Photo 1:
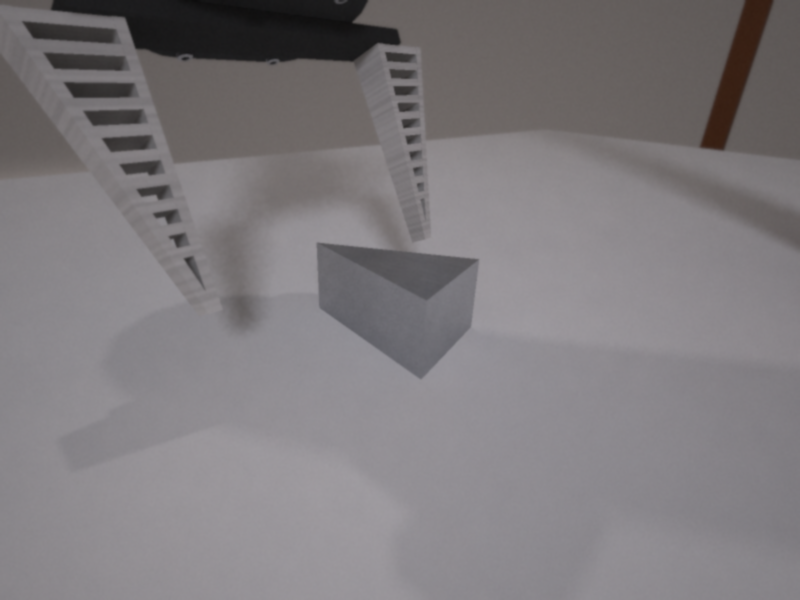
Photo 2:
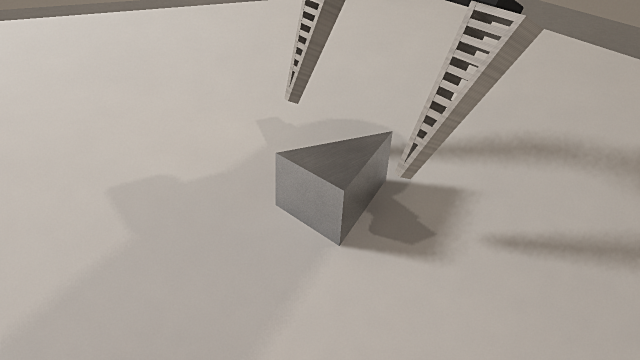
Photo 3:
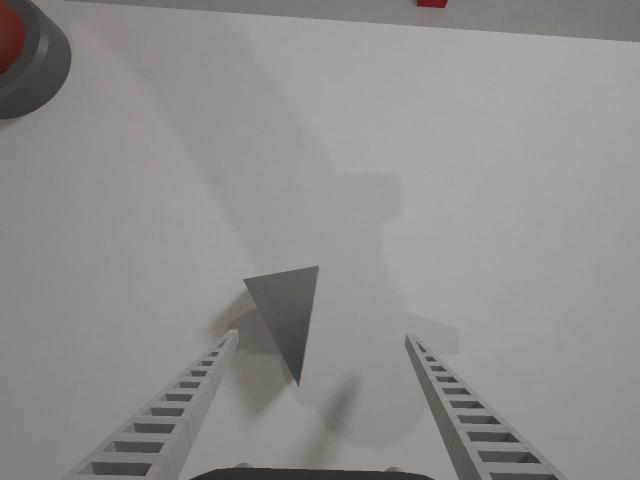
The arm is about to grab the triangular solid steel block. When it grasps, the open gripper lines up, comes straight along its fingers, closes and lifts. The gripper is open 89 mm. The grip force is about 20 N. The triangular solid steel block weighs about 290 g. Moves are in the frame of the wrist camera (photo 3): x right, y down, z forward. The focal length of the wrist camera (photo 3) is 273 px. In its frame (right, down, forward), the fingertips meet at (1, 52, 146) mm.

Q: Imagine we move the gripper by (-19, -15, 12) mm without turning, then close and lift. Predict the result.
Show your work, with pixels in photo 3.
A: Open fingertips: (212, 301) and (366, 304)
Their height above the table: 19 mm
Way in: clear.
The fingers overlap it by 13 mm from their tips.
Width at the pads: 32 mm
Once gripped, the pads press on it about 20° from head-on.
Weight: about 290 g
Center of mass: (289, 306)
The pads can hold that.
Answer: It's held firmly, and lifts cleanly.

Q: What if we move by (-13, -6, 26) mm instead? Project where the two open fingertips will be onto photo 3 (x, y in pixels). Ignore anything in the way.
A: (229, 312) and (370, 315)

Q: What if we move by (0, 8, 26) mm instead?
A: (250, 334) and (392, 337)

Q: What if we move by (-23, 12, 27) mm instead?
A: (215, 339) and (355, 342)
